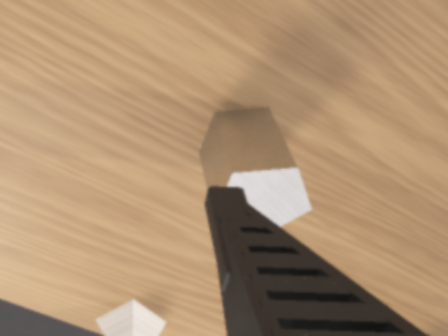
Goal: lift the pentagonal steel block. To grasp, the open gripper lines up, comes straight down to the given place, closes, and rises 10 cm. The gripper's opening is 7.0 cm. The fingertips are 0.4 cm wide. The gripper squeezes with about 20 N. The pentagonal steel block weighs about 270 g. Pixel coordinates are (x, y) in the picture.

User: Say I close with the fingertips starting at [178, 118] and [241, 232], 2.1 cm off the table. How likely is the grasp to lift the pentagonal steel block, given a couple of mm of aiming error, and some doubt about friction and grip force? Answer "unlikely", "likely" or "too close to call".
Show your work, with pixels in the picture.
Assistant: Way in: clear.
The fingers overlap it by 1.8 cm from their tips.
They meet a corner or a slope.
That's too steep for friction to hold.
Answer: unlikely
